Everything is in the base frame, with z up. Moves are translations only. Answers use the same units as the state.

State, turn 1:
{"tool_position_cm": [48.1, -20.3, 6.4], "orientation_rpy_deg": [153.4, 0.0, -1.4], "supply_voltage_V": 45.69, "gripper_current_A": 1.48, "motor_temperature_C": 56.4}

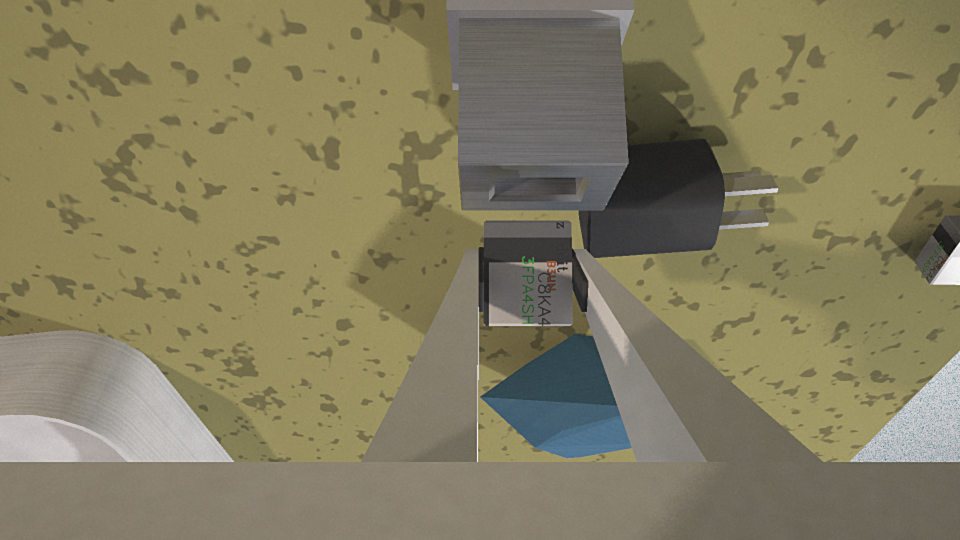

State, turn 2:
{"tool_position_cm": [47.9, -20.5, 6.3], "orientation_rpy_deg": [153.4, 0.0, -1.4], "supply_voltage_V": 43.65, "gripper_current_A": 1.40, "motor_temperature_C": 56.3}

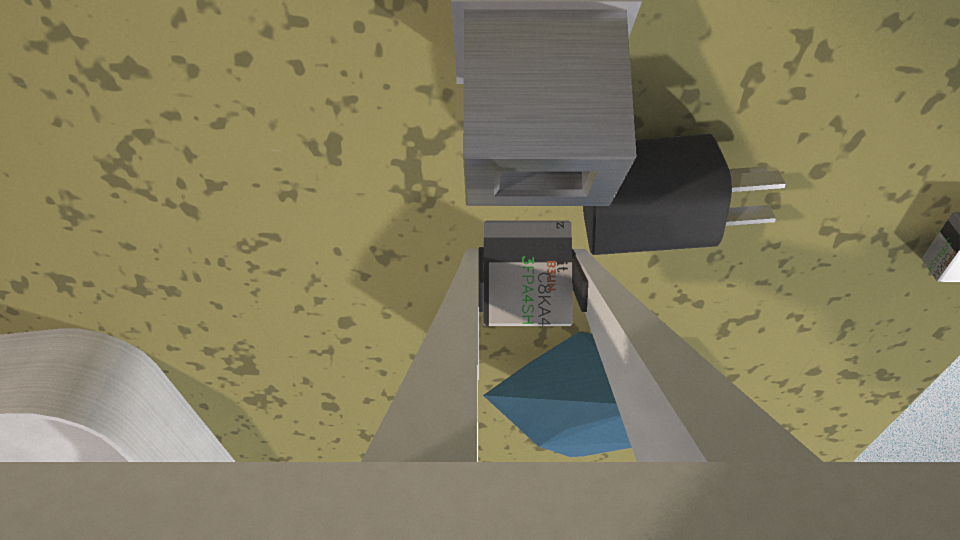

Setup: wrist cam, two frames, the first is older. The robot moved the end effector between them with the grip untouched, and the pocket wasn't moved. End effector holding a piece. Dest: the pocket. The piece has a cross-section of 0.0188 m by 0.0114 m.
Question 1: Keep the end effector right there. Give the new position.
[47.9, -20.5, 6.3]

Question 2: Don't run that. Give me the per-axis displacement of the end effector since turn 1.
[-0.2, -0.2, -0.1]

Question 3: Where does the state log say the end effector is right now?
[47.9, -20.5, 6.3]
